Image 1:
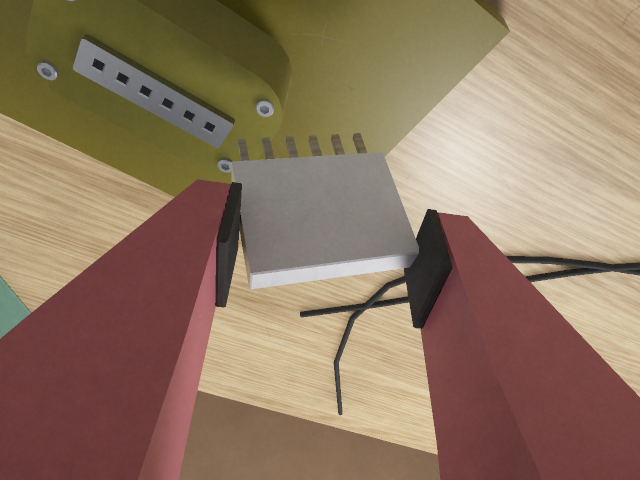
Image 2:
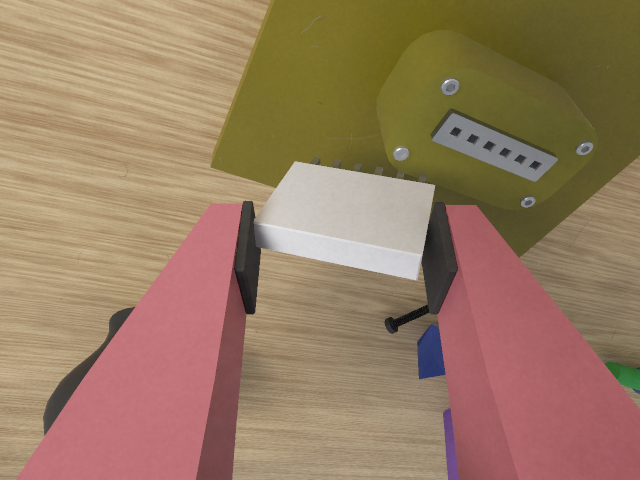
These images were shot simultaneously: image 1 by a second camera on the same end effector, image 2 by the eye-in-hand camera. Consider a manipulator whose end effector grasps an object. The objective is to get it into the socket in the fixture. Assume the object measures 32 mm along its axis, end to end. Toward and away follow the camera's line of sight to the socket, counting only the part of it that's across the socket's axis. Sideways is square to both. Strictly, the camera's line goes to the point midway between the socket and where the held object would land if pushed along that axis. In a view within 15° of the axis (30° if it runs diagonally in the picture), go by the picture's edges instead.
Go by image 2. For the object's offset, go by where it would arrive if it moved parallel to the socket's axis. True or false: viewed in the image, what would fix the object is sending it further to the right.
True

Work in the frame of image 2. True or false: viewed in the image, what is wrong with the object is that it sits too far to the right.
False

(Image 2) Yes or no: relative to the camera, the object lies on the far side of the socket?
No

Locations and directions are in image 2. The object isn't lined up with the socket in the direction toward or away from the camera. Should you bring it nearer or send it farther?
Farther

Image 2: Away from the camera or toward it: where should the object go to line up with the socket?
Away from it

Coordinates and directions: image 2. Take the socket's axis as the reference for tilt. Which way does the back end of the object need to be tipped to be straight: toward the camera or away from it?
The back end needs to be tipped away from the camera.

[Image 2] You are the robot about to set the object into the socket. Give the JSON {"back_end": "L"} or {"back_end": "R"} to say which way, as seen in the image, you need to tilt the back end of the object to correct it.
{"back_end": "R"}

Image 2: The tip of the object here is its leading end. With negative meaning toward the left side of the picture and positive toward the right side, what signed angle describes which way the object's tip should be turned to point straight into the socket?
-13°

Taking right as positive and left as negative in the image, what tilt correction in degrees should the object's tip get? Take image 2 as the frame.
-13°

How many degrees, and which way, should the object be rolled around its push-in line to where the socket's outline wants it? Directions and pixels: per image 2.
25° clockwise.
